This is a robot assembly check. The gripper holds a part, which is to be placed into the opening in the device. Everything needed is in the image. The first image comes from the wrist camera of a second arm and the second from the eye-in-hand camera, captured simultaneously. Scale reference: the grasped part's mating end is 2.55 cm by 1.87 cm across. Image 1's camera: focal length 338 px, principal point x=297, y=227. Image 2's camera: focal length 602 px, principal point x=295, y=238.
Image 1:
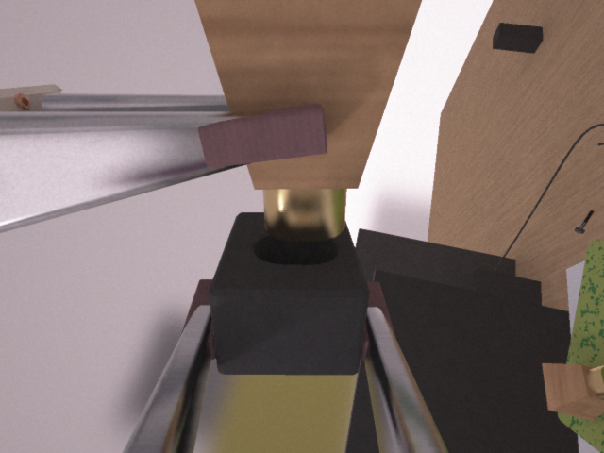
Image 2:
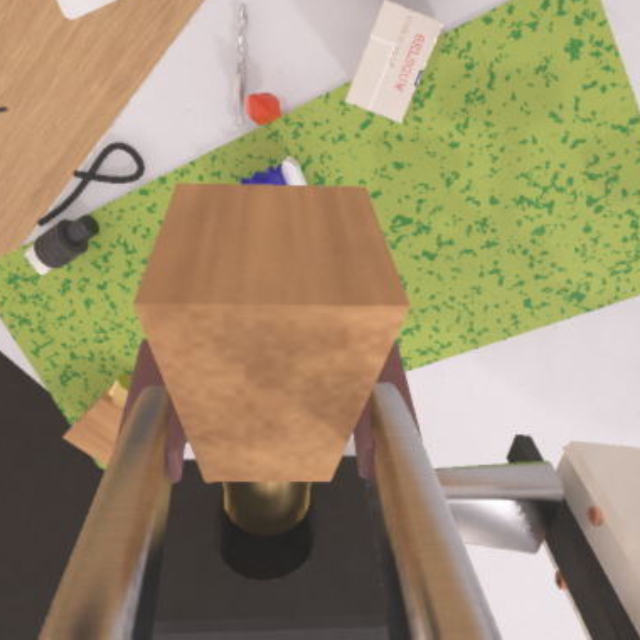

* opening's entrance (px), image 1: x=295, y=246
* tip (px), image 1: x=304, y=227
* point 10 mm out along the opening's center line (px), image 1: x=296, y=218
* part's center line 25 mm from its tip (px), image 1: x=305, y=150
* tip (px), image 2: x=266, y=487
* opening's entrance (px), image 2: x=265, y=519
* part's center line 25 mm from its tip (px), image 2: x=268, y=402
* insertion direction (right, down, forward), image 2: [-0.02, 0.90, 0.43]
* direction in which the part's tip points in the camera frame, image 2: [-0.04, 0.89, 0.45]
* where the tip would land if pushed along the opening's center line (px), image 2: x=267, y=509
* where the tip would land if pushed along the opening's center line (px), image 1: x=304, y=246
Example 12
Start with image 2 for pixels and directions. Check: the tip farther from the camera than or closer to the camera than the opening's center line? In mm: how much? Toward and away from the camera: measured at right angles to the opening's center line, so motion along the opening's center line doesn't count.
2.7 mm farther
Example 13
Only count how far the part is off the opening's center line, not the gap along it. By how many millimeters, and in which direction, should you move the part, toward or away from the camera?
2.7 mm toward the camera
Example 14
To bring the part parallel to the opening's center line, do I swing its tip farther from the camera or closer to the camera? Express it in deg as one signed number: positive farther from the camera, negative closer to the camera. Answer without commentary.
-1.7
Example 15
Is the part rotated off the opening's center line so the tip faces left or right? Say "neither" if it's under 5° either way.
neither
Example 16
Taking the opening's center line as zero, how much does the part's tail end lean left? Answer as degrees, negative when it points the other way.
-1.2
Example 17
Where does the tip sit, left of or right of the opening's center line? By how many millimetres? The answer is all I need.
0.2 mm right
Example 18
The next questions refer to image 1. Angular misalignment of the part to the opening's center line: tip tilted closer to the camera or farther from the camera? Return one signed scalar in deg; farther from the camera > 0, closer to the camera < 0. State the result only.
1.2
